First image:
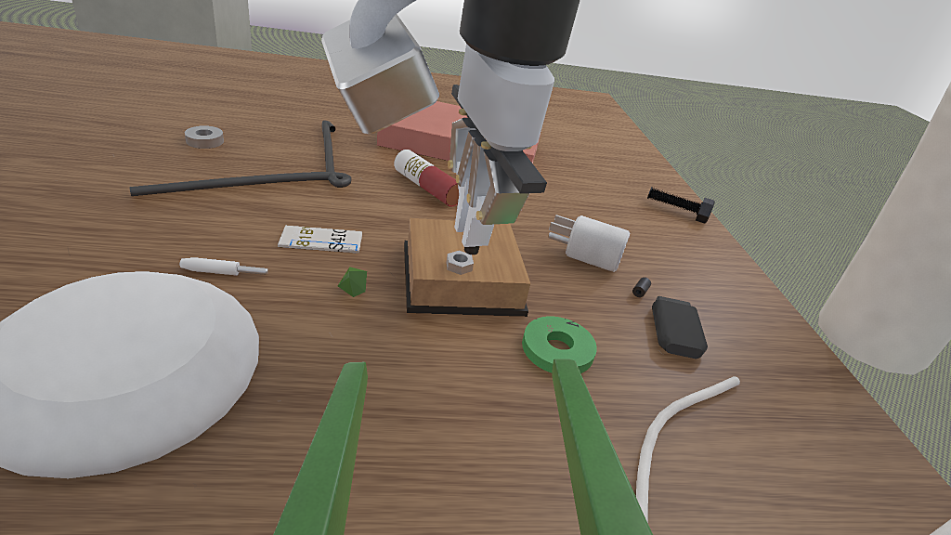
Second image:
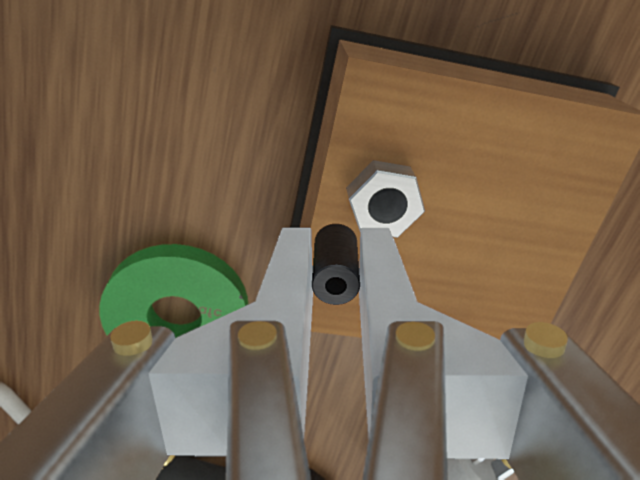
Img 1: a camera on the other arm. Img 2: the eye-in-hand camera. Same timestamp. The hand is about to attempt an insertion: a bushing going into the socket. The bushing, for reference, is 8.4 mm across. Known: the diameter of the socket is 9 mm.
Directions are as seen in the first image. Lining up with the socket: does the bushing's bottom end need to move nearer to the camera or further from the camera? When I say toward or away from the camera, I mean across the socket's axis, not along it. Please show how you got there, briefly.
The first image: tip at [471, 250], socket at [460, 258]
The second image: tip at [335, 242], socket at [387, 206]
Let g be the gap along the axis, d the offset away from the first image's camera, and s the offset to the right in the first image
s ≈ 5.6 mm
In the first image it looks 5.3 mm out along the axis: 0.83 g + 0.55 d - 0.01 s = 5.3
In the second image it looks -12.0 mm across the axis (right is positive): 0.7 d - 0.71 s = -12.0
Solving: g = 14.0 mm, d = -11.5 mm
Answer: Further
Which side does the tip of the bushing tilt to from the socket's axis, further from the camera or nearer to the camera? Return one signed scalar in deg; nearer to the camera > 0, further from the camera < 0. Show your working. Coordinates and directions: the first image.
If it were straight, the bushing would be seen about 57° from end-on
It's seen about 53° from end-on
Its tail end leans 57 - 53 = 4° nearer to the camera, so its tip points further from the camera
Answer: -4
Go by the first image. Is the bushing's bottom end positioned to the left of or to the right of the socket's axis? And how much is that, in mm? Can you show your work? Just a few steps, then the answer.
Tip at [471, 250], socket at [460, 258]
Gap along the axis ≈ 14.0 mm
Pushed straight in, it lands at [468, 270]
Its miss has a component of 9.3 px to the right
Scale that way ≈ 1.68 px/mm
Offset = 9.3 / 1.68 = 5.5 mm
Answer: 5.5 mm right
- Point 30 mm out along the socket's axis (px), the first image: [467, 215]
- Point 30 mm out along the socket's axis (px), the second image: [417, 284]
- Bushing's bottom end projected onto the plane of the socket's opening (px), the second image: [330, 210]
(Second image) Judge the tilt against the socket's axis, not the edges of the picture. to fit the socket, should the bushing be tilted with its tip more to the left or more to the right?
left
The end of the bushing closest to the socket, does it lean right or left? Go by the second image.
It leans right.
